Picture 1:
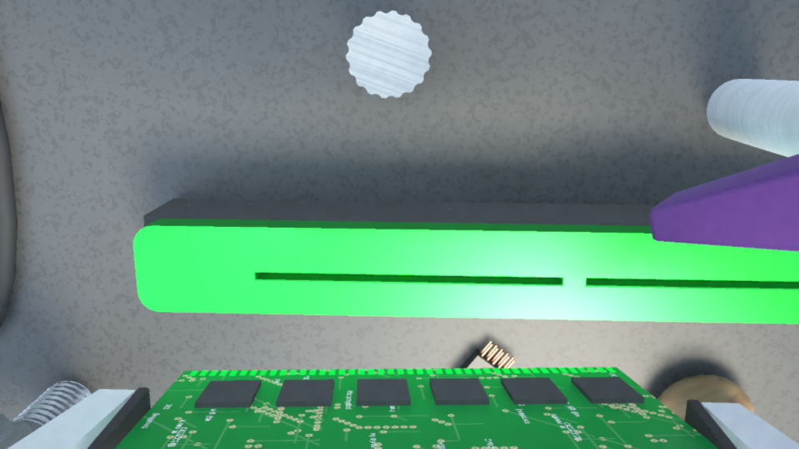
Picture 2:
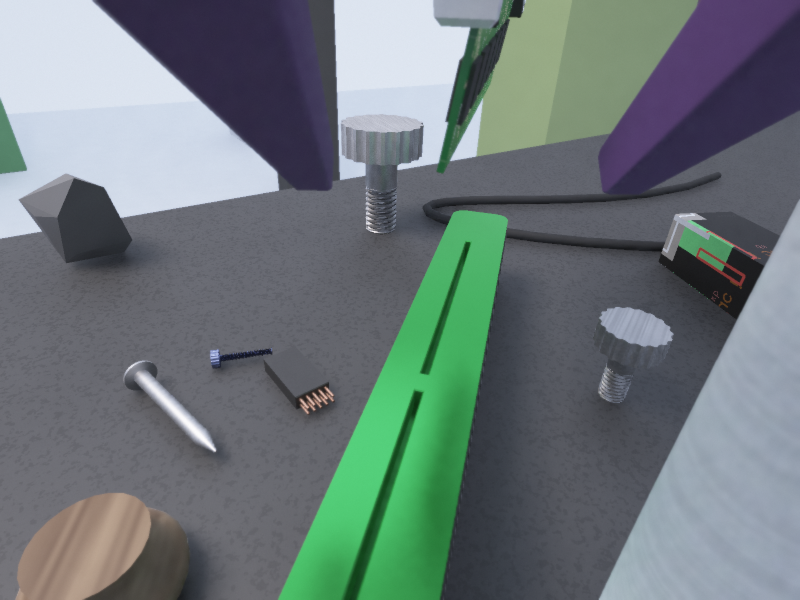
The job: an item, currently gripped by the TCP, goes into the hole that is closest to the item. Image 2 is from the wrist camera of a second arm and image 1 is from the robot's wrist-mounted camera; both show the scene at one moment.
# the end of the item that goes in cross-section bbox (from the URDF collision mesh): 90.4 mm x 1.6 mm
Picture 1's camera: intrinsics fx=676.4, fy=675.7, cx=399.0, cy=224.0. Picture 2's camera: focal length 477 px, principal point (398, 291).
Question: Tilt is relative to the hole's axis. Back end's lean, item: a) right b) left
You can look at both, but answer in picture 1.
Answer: a
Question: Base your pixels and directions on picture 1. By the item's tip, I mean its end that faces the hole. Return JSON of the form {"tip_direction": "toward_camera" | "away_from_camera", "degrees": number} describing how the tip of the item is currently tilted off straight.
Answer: {"tip_direction": "away_from_camera", "degrees": 10}
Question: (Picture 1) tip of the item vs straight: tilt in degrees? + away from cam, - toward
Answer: +10°
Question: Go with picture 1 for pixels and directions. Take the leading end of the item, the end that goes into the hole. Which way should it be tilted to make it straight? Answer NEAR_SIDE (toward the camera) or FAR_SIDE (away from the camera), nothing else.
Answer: NEAR_SIDE
